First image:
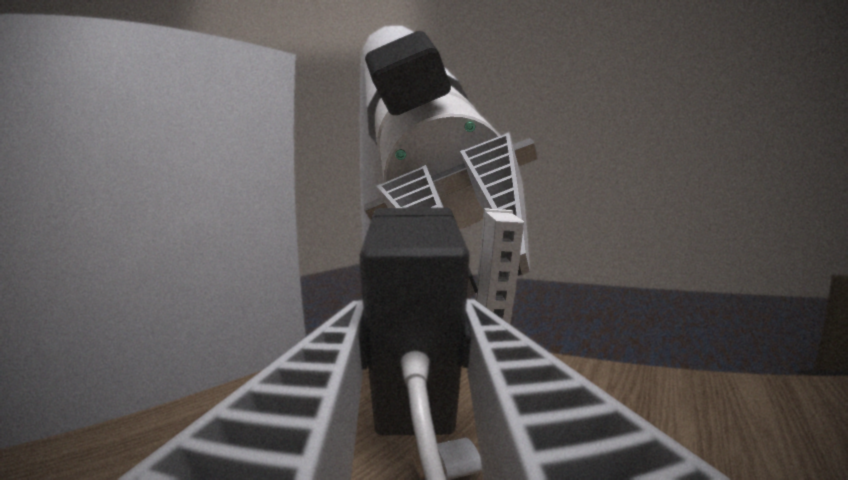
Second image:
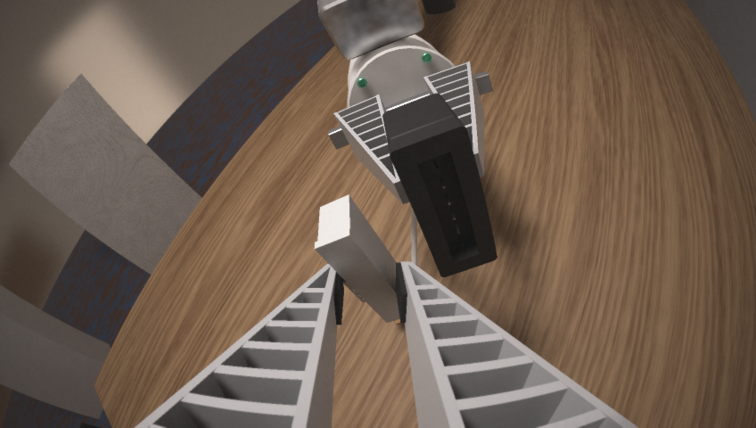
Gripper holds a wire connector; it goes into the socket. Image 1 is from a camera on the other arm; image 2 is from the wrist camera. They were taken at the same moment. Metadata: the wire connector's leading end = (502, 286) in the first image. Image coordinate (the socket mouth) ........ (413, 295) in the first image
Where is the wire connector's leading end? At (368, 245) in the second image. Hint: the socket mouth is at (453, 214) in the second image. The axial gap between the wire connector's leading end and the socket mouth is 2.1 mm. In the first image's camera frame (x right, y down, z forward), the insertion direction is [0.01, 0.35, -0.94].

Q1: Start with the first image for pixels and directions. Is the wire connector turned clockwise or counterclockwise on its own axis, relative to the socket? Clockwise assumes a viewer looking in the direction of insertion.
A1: Counterclockwise
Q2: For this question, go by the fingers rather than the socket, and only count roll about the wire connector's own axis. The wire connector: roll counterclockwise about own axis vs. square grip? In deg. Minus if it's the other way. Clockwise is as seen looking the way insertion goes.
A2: 25
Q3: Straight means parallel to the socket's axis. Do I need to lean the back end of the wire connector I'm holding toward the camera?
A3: Yes.
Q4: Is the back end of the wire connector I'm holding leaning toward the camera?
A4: No.
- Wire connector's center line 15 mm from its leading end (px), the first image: (491, 269)
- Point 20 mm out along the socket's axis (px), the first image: (412, 266)
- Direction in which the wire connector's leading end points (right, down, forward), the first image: [0.01, 0.26, -0.97]
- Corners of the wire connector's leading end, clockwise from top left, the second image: (320, 206), (348, 193), (405, 274), (382, 282)
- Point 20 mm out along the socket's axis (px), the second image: (471, 265)
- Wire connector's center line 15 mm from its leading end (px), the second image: (371, 287)
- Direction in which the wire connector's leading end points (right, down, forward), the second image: [-0.06, -0.68, 0.73]
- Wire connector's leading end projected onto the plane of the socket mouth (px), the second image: (367, 240)
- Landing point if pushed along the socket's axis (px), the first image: (504, 289)
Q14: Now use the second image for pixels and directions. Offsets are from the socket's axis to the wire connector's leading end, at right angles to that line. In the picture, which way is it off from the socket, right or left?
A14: left
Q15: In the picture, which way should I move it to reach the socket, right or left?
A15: right
